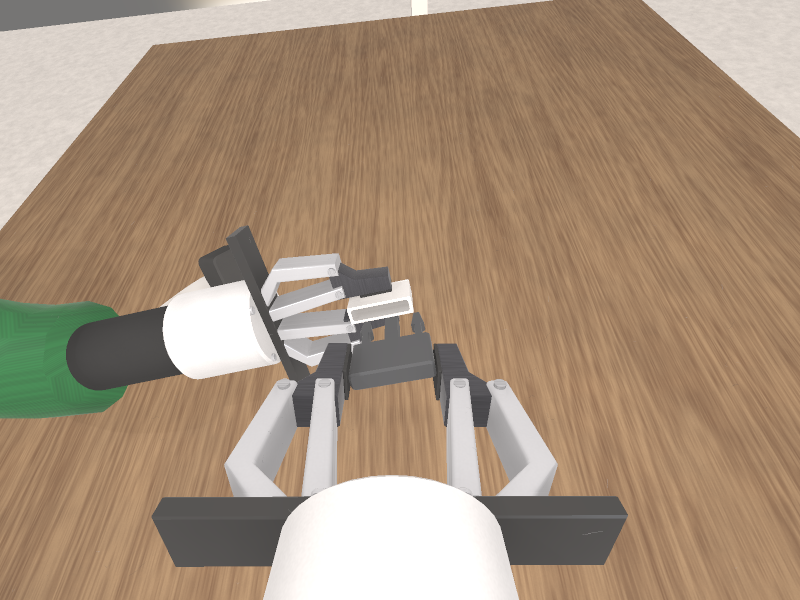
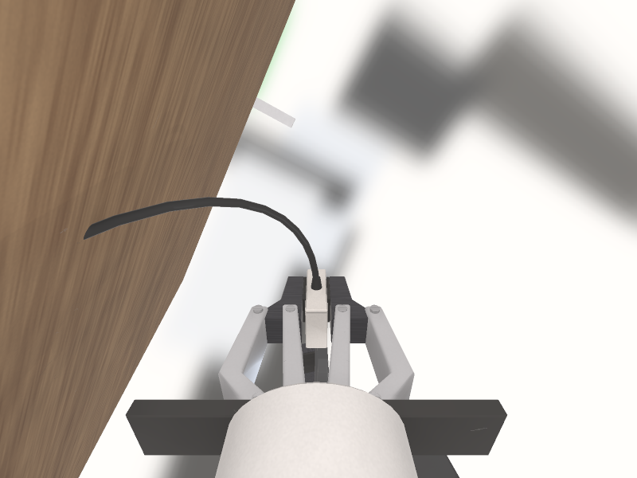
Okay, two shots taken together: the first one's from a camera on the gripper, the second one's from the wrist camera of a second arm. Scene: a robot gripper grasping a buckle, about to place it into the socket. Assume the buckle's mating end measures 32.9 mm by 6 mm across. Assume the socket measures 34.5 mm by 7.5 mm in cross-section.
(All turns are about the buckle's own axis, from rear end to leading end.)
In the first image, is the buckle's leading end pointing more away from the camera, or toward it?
Away

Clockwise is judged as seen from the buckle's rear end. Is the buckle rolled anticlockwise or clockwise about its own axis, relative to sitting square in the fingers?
Anticlockwise
